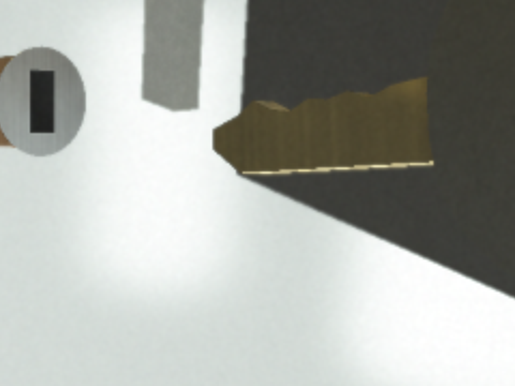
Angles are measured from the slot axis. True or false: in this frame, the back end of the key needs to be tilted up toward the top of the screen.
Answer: False
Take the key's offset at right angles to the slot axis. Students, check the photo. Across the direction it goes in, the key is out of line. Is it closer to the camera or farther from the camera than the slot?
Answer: Farther
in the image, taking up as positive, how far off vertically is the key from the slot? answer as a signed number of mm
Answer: -3.3 mm
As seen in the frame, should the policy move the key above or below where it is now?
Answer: Above
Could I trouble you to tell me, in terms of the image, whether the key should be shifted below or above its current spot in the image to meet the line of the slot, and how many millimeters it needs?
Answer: Above, 3.3 mm
